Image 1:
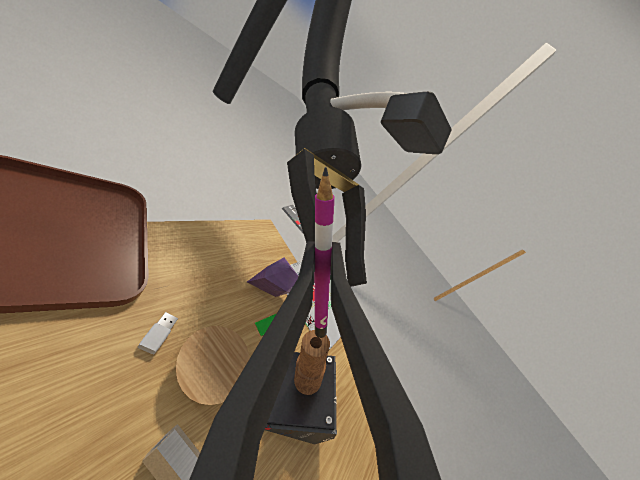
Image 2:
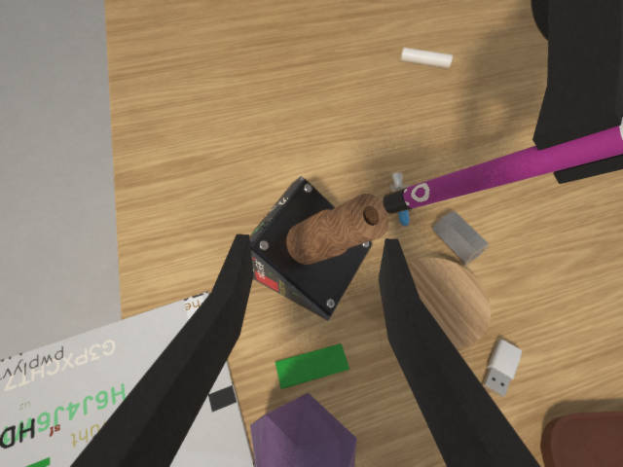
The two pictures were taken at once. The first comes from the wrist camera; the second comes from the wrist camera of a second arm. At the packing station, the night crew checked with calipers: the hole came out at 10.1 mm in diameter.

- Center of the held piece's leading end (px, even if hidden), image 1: (320, 332)
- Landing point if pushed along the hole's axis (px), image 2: (368, 212)
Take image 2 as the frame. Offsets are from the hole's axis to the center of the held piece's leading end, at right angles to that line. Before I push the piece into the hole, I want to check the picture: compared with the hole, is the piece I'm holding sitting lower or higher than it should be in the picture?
higher
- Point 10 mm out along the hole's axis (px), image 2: (384, 210)
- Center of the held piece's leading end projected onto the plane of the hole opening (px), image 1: (318, 343)
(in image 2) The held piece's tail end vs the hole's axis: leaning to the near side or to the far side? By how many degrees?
Far side, 3.2°
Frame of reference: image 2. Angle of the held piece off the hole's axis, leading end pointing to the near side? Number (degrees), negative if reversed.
3.2
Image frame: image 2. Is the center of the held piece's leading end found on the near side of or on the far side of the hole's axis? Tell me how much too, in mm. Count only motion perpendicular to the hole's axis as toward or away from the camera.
Near side, 1 mm
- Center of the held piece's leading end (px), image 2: (388, 204)
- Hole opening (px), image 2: (371, 215)
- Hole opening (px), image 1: (316, 342)
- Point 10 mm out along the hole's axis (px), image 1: (317, 335)
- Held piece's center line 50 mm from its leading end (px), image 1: (322, 290)
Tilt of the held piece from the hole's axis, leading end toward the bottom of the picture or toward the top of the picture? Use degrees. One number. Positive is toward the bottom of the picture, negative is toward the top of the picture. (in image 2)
-5.7
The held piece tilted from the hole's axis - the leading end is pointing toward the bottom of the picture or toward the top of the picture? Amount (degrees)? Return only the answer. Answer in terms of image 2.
Up, 5.7°
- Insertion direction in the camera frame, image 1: [-0.13, 0.79, 0.59]
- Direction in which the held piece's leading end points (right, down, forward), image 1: [-0.01, 0.80, 0.60]
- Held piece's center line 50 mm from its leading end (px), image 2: (493, 173)
